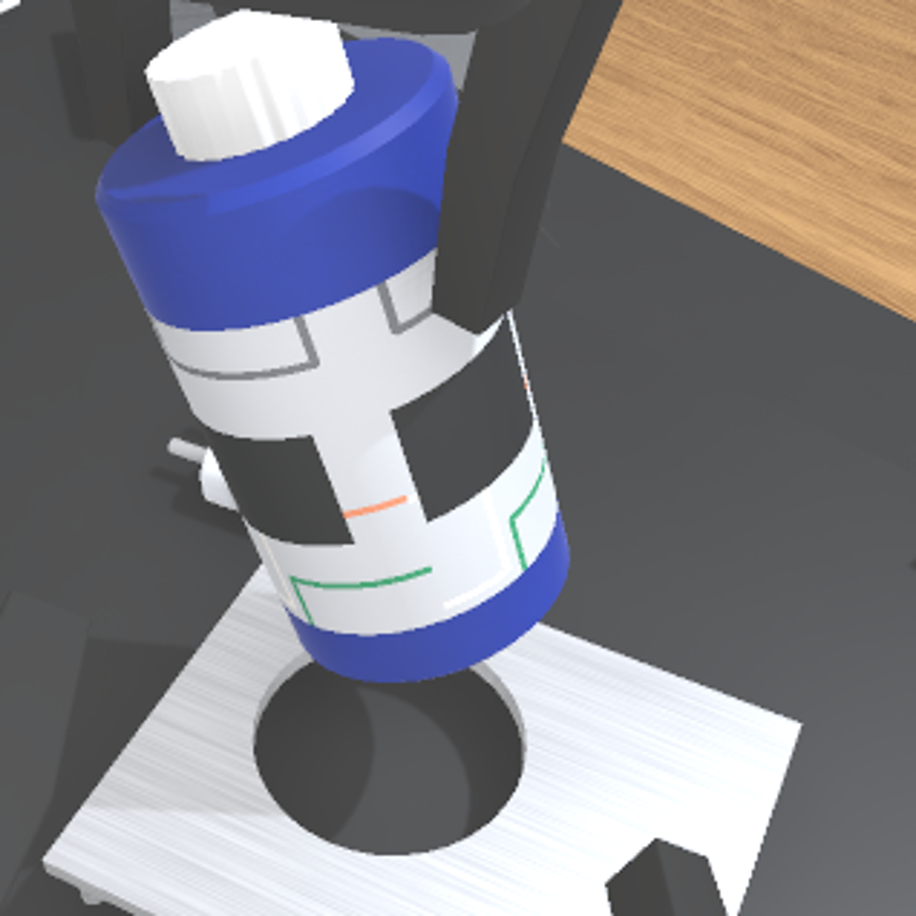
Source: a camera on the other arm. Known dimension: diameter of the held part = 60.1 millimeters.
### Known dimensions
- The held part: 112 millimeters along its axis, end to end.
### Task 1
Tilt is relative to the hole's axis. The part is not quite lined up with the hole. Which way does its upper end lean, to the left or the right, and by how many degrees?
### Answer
To the left, 20°

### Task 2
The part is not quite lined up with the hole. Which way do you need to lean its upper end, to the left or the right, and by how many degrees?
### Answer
To the right, 20°

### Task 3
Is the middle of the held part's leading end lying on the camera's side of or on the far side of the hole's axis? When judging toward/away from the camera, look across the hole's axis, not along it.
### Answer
far side

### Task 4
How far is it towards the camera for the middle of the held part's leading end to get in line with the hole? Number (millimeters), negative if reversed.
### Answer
13.8

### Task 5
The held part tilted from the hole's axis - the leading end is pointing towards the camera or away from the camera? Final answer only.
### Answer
towards

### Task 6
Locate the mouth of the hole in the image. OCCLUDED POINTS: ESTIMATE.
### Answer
(389, 734)

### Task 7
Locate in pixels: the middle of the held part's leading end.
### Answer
(430, 588)

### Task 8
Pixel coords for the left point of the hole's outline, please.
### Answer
(254, 722)

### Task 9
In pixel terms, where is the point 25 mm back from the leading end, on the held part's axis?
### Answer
(397, 494)

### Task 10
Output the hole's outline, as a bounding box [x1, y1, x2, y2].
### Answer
[253, 629, 526, 855]

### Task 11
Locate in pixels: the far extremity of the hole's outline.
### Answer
(400, 629)

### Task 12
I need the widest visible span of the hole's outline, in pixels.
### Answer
273 px

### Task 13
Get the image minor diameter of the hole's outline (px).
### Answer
225 px

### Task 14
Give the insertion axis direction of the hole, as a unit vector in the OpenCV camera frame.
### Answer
[-0.03, 0.60, 0.80]

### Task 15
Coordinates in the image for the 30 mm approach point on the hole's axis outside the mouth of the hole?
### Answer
(396, 654)

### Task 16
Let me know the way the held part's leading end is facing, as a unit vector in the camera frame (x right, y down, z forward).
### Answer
[0.30, 0.69, 0.66]

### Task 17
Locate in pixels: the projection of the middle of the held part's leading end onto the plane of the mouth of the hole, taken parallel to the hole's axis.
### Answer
(419, 689)
